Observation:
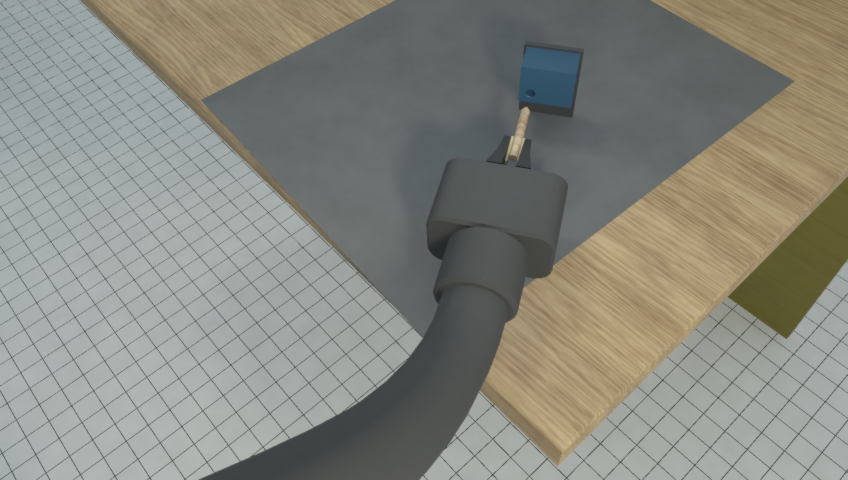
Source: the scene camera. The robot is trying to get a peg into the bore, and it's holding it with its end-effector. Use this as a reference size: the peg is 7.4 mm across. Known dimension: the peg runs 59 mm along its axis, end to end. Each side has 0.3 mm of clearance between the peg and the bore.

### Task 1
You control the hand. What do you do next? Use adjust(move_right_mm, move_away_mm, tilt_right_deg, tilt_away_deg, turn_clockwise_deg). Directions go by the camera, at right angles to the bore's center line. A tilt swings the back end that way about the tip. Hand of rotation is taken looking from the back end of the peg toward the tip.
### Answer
adjust(-0.1, 0.1, 0, 0, 0)
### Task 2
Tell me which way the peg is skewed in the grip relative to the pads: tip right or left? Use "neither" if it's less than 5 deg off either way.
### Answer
neither
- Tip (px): [526, 108]
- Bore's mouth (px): [530, 93]
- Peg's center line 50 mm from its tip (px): [515, 150]
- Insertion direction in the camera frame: [0.26, -0.77, 0.58]
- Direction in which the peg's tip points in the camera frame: [0.26, -0.77, 0.58]
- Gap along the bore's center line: 18.7 mm
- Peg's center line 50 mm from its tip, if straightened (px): [515, 150]
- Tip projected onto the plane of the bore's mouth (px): [530, 93]
